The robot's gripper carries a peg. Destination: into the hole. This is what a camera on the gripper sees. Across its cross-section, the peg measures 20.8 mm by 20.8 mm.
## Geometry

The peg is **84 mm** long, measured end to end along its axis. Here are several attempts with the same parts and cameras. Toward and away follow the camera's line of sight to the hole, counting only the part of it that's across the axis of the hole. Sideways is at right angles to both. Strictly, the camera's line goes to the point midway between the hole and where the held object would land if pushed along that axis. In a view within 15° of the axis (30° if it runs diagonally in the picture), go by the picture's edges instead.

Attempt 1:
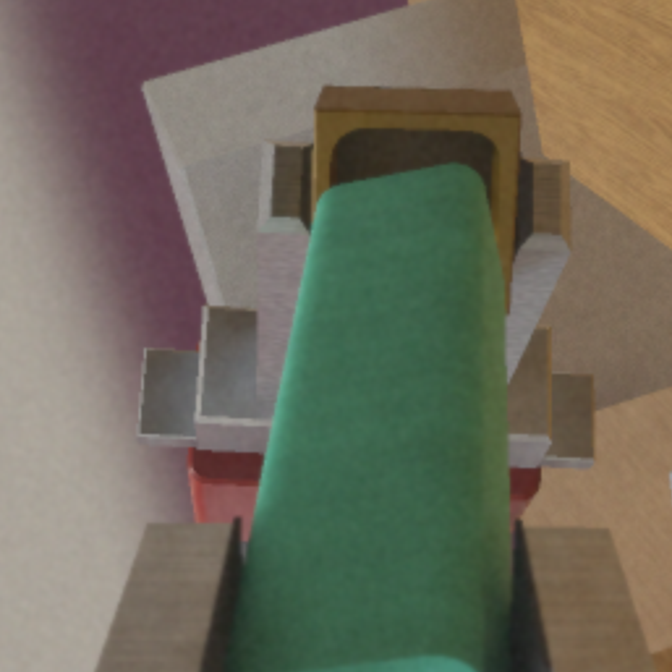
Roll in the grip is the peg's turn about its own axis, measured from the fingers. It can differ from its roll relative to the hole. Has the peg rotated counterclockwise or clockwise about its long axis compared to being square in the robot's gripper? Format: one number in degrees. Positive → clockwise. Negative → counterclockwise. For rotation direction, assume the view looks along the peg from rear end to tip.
-14

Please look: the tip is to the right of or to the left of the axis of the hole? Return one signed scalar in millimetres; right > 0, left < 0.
-0.3

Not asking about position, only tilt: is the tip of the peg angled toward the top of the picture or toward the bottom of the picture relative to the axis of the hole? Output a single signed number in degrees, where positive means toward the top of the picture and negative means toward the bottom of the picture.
15

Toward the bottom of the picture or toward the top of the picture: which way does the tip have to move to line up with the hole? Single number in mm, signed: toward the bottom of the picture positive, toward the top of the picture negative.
-1.8

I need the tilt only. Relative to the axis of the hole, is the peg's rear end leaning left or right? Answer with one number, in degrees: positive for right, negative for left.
-2

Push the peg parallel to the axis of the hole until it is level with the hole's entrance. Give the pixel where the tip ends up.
(411, 228)

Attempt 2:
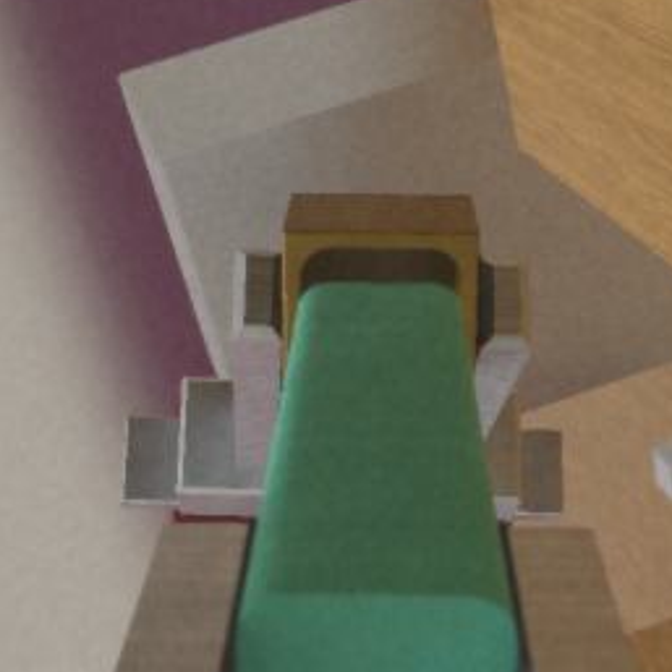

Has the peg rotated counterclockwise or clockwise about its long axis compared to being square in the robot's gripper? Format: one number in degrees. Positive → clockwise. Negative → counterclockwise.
0

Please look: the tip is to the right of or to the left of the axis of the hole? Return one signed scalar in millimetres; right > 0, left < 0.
0.0

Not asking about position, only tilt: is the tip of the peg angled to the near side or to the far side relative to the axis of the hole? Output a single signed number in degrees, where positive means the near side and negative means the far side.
0

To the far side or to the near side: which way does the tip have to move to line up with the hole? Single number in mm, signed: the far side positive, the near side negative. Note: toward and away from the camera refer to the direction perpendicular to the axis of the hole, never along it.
0.0

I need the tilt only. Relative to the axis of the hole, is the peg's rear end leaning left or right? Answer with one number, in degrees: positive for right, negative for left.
0

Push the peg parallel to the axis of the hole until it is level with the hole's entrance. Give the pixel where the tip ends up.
(380, 326)

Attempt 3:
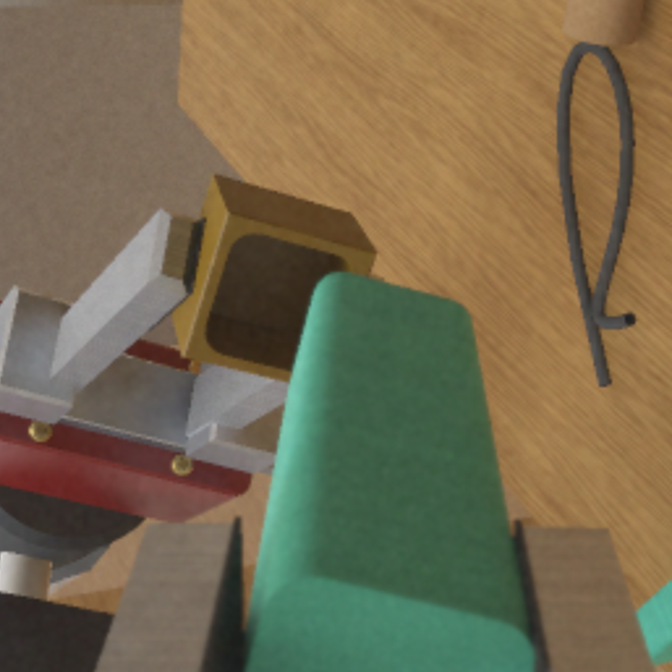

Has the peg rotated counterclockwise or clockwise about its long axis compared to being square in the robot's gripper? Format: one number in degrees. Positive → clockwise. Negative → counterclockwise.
15

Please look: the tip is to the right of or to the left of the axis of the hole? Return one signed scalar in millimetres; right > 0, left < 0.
9.6

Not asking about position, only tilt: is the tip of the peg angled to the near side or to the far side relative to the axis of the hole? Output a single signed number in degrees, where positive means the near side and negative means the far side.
-8

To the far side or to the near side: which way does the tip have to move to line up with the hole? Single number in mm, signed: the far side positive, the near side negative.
11.9

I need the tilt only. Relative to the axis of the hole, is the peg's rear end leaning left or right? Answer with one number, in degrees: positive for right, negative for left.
-9

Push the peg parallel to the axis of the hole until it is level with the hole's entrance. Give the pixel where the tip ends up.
(302, 220)

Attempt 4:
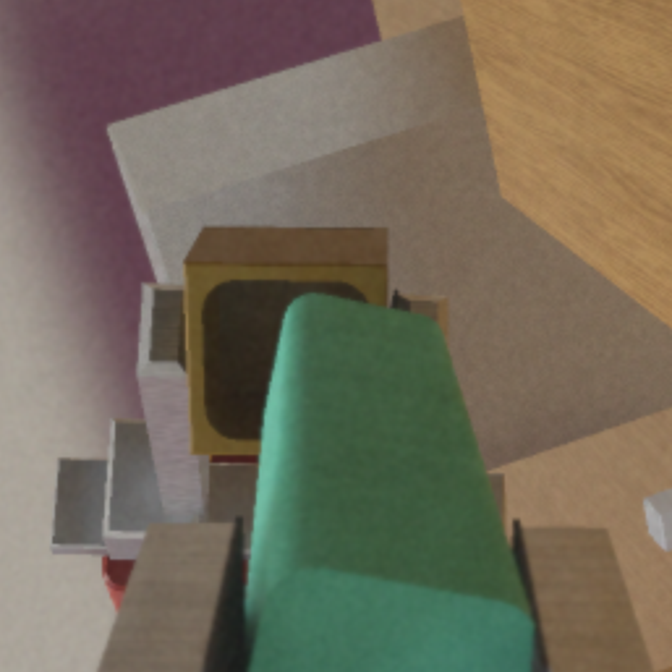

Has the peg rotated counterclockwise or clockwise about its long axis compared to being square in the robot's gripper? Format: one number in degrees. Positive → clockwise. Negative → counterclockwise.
12

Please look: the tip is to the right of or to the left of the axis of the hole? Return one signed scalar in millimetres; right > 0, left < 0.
9.1

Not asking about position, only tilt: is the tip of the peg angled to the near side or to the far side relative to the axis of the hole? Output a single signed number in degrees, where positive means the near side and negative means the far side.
-1

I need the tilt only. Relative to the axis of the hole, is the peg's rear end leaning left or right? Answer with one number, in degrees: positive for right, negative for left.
2

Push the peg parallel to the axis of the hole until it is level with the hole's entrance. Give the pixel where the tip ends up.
(354, 366)

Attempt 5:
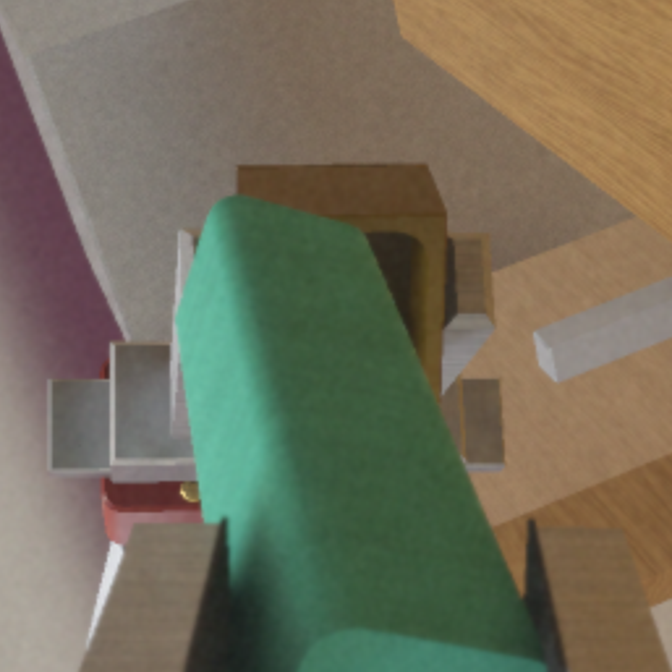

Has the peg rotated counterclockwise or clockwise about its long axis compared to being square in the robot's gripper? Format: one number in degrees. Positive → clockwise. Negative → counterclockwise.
20

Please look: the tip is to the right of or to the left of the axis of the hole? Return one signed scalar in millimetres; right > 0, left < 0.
-8.5

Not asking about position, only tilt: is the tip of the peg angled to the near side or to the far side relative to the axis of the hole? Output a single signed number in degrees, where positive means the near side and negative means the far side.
5

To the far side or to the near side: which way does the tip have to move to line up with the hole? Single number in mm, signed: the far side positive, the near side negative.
7.2

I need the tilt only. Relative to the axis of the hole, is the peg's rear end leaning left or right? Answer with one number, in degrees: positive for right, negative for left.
5

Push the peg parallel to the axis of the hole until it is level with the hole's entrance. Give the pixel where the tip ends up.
(271, 270)

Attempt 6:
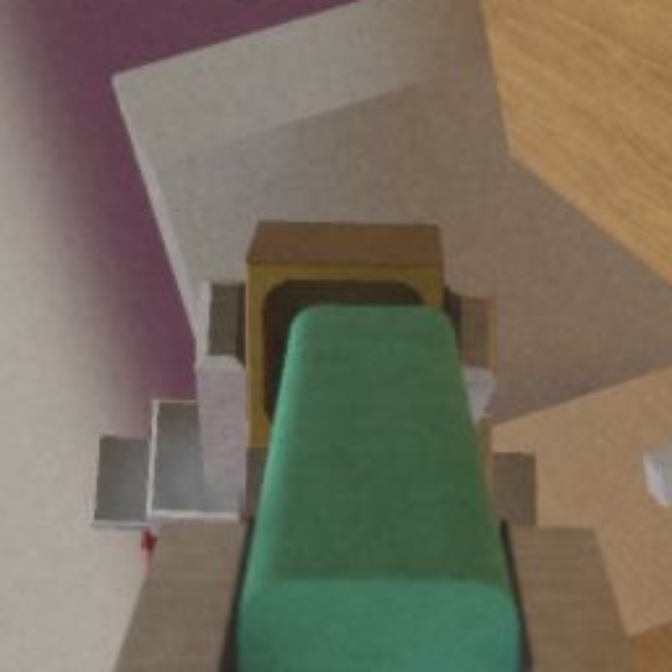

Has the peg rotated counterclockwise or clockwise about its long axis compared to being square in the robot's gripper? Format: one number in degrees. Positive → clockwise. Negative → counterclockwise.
0

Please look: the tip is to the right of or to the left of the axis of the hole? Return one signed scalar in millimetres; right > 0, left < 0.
3.9

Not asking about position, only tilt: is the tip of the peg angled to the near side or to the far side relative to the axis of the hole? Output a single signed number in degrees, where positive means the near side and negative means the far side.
-3

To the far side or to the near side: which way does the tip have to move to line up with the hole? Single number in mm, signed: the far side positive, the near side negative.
0.7

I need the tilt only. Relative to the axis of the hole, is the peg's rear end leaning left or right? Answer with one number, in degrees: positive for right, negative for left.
1

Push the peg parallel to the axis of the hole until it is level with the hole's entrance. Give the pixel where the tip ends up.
(372, 355)

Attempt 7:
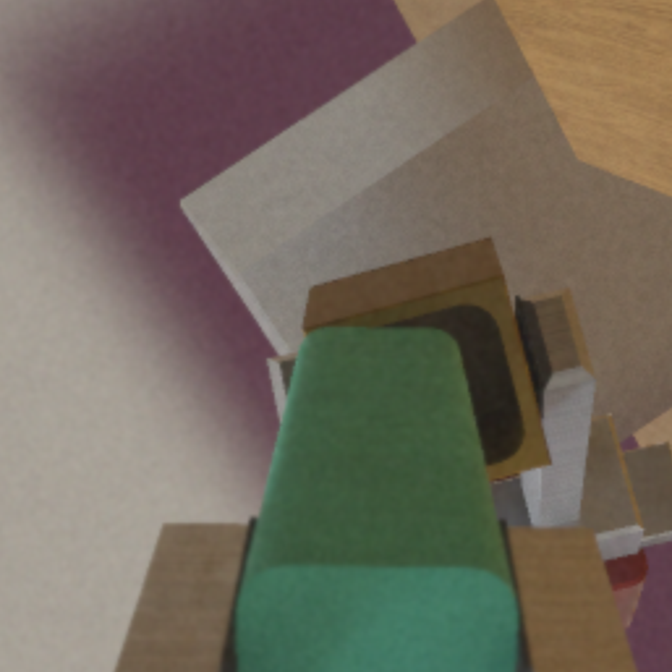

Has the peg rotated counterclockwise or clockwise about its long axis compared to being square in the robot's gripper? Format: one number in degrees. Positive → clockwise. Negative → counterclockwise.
0

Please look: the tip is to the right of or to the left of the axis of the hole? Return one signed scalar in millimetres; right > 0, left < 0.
-6.6

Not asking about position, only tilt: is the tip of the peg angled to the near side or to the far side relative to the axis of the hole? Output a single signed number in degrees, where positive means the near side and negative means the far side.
-3

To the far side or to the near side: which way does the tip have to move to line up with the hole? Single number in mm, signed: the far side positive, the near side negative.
-0.4

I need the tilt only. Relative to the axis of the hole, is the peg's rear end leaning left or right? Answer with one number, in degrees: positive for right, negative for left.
0

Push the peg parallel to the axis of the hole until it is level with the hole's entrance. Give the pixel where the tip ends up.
(378, 404)

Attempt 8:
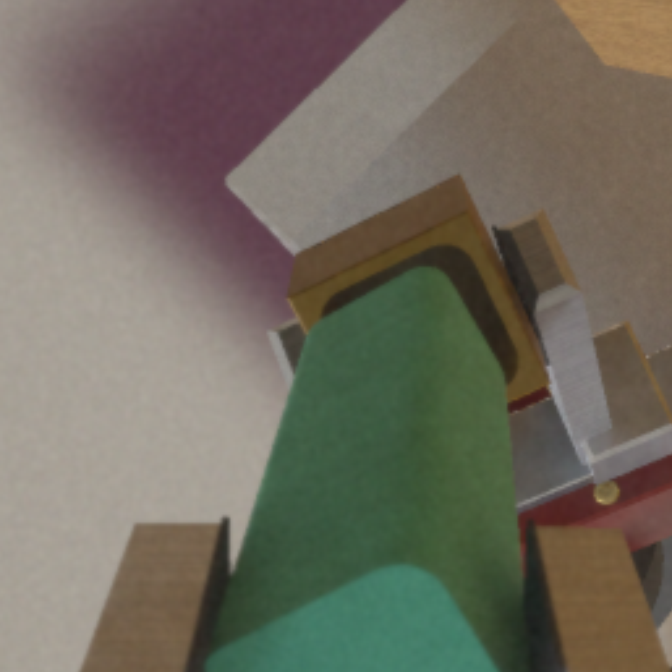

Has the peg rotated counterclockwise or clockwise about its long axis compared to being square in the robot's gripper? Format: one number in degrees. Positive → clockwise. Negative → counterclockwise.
-31

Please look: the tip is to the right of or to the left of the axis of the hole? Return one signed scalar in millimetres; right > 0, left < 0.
-2.1

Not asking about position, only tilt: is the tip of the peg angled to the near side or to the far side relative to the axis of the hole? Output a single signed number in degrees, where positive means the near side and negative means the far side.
0

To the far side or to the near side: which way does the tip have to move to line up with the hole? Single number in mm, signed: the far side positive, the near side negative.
0.2

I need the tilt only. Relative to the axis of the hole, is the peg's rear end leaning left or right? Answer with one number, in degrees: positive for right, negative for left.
-3

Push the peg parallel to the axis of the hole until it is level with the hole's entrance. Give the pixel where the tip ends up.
(404, 341)
